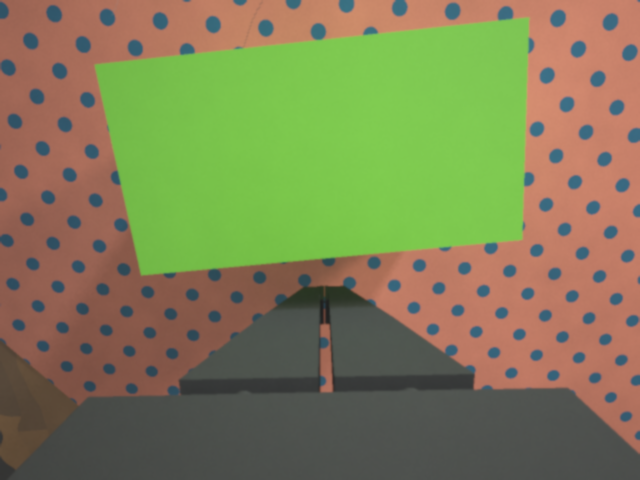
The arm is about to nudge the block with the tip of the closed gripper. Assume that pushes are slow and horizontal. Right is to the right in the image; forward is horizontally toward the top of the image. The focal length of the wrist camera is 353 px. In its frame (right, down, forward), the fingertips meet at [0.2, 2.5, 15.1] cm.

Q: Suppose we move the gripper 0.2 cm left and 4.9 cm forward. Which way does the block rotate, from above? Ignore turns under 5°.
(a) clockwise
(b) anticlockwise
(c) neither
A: c

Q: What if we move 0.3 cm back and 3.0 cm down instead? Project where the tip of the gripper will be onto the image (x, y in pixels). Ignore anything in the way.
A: [323, 281]

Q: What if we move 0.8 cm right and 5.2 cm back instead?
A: [340, 402]

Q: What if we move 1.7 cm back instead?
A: [324, 332]
